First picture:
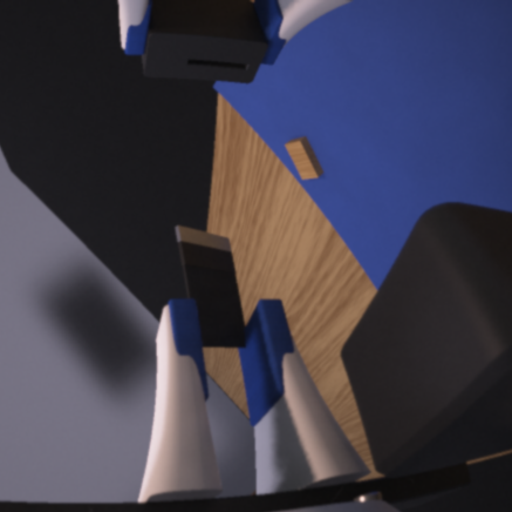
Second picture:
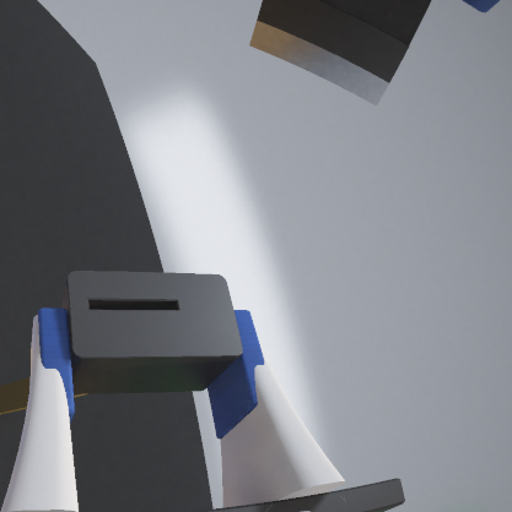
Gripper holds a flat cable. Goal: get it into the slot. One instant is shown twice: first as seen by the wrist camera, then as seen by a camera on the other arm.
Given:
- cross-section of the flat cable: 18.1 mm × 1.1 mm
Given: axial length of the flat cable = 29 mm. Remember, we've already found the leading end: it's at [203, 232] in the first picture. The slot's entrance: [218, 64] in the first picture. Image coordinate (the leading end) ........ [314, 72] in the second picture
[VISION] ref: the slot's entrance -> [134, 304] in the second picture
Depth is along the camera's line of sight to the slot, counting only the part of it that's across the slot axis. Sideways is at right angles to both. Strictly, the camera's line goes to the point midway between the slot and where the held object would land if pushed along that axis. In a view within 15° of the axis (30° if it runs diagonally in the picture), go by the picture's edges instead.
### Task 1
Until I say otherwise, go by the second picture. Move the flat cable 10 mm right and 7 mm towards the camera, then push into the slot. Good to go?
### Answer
No. That move goes the wrong way. Swing the flat cable's rear end 2° right and 5° away from the camera, pivoting on its leading end. Twist it 30° counterclockwise, as seen from its rear end. Shift the flat cable 10 mm left and 7 mm towards the camera. Then guide it straight in.

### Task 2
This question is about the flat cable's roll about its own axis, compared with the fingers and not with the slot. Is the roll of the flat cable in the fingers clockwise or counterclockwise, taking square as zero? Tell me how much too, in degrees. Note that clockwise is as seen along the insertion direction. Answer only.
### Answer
Clockwise, 30°
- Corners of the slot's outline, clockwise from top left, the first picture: [189, 59], [248, 65], [246, 69], [187, 64]
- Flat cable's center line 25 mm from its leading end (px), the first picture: [220, 329]
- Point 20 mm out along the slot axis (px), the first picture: [229, 113]
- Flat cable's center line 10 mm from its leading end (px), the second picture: [341, 8]
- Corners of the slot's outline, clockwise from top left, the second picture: [88, 299], [176, 300], [178, 309], [89, 308]
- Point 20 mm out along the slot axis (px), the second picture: [160, 246]
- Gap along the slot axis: 58 mm
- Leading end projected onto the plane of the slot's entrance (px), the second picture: [187, 302]
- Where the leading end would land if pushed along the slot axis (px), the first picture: [180, 63]

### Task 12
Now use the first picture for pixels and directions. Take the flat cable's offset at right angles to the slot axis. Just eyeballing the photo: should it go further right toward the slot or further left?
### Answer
It should go further right.
